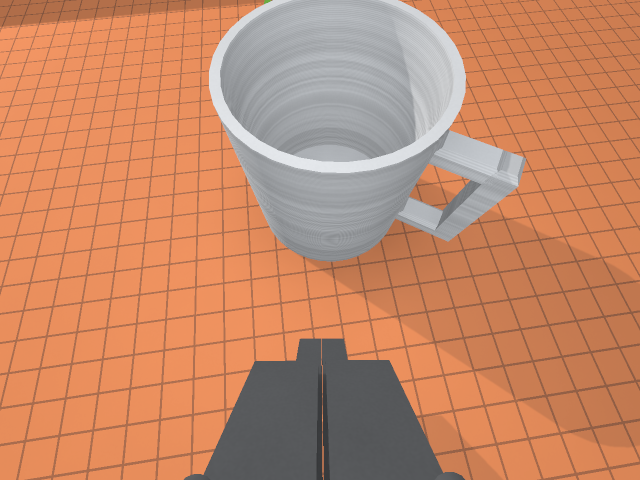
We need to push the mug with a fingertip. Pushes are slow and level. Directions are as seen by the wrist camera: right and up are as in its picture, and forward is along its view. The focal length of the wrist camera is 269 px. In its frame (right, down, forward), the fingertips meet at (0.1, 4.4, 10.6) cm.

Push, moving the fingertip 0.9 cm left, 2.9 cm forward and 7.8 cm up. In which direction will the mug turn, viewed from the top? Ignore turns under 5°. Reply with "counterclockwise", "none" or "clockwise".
clockwise
